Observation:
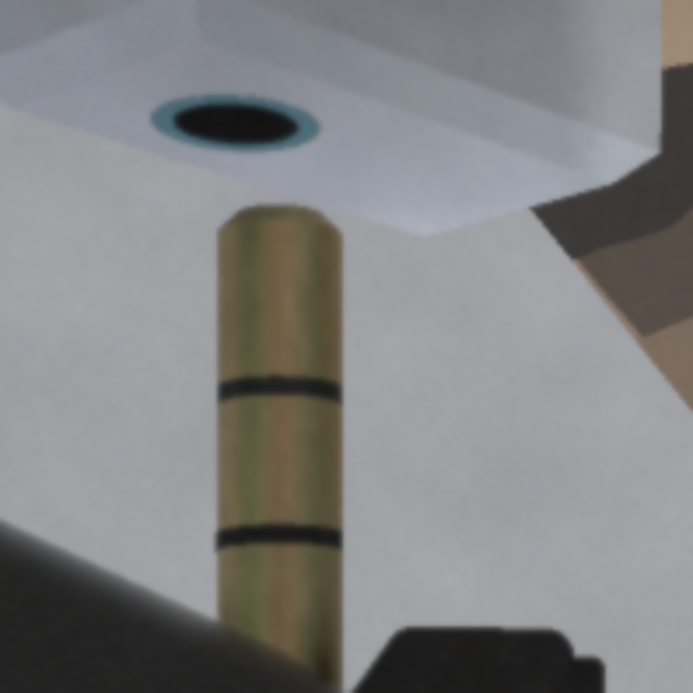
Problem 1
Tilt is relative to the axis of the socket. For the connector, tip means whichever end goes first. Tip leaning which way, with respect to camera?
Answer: Toward the camera.
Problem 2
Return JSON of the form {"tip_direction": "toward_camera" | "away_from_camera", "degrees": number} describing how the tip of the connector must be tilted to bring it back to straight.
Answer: {"tip_direction": "away_from_camera", "degrees": 3.3}
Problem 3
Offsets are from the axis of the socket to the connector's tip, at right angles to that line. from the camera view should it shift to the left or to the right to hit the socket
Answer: to the left
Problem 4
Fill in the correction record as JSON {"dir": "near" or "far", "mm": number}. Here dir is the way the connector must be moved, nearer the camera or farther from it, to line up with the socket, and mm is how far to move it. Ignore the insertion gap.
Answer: {"dir": "far", "mm": 4.2}
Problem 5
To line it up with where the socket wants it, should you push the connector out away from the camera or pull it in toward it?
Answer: Push out
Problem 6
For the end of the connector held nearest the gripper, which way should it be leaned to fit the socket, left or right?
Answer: left
